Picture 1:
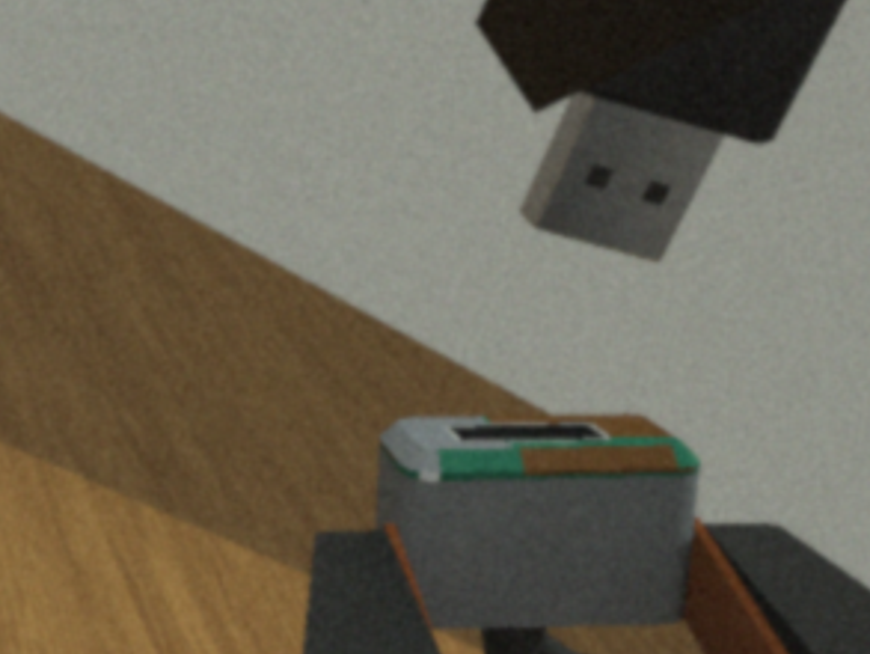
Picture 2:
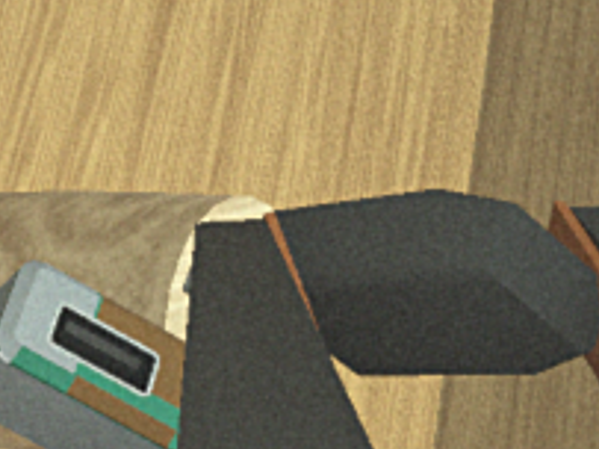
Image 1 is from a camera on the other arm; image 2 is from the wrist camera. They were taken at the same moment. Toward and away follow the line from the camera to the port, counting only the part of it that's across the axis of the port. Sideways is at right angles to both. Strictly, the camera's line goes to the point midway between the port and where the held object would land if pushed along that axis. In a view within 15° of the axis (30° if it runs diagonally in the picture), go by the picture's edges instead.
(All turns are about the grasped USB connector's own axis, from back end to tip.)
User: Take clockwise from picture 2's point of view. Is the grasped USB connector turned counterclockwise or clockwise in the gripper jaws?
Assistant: clockwise
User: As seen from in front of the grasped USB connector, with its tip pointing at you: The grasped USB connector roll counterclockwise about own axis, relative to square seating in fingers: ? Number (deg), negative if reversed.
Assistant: 30
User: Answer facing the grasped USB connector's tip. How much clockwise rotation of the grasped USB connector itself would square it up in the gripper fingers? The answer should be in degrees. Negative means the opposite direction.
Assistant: 30
